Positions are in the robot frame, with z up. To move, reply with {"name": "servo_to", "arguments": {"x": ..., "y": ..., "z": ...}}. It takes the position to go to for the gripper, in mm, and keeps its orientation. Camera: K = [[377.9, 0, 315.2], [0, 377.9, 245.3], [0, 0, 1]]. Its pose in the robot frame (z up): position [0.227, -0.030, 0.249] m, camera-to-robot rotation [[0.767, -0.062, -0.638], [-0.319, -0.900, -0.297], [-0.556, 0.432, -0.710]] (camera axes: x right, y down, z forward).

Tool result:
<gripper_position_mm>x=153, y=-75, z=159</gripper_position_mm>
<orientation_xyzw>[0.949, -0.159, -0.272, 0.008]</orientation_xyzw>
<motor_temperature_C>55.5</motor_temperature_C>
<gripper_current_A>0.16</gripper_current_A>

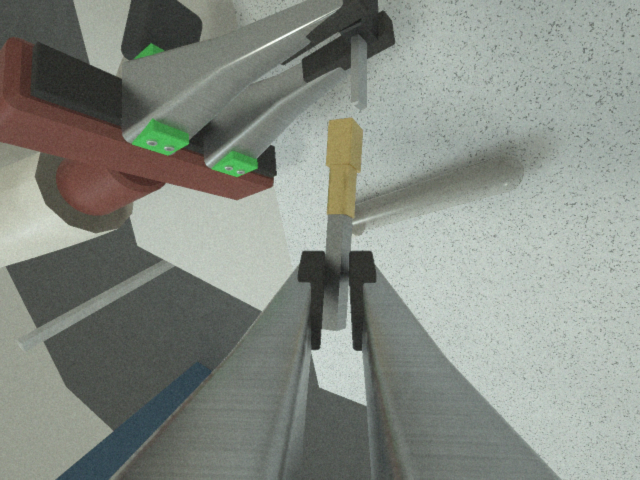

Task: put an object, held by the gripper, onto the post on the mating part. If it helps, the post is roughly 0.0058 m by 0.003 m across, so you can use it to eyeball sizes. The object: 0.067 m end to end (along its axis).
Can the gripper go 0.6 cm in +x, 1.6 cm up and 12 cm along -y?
{"name": "servo_to", "arguments": {"x": 159, "y": -195, "z": 175}}
